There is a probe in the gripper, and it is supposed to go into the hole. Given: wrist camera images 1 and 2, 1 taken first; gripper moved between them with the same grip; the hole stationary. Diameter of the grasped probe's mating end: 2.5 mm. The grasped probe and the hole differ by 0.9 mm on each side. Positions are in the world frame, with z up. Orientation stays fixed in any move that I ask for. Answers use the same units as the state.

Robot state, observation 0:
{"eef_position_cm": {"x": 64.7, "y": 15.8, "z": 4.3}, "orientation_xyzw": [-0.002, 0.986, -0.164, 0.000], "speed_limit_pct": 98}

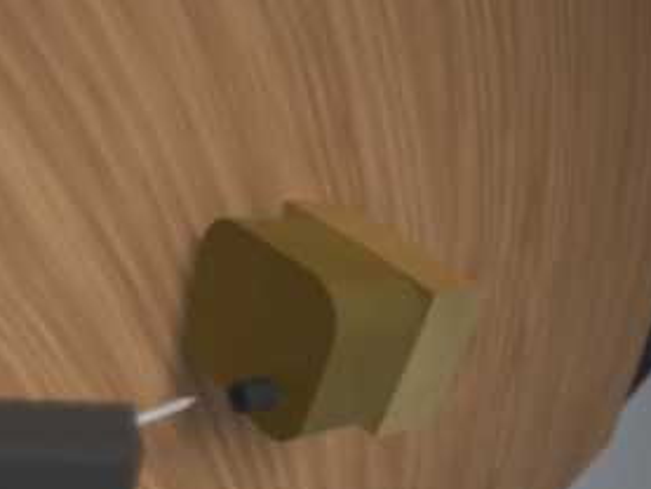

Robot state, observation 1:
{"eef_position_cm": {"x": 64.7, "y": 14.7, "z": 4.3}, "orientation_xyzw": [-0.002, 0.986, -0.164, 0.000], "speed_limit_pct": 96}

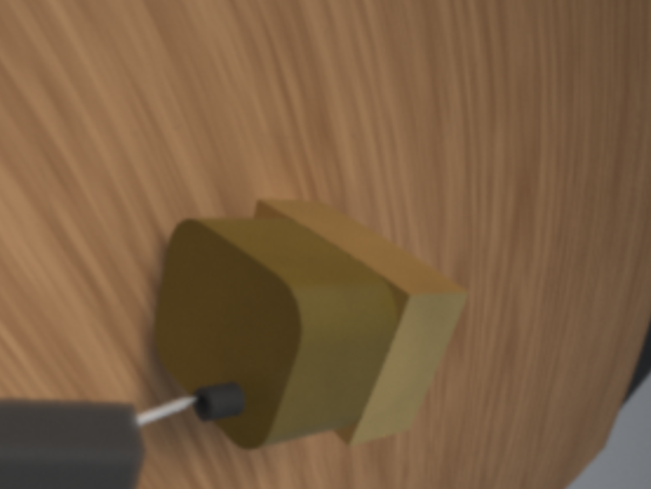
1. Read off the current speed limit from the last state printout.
96%

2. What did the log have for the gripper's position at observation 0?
{"x": 64.7, "y": 15.8, "z": 4.3}

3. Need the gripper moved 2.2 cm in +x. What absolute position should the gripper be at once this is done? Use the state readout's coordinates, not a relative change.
{"x": 66.9, "y": 14.7, "z": 4.3}
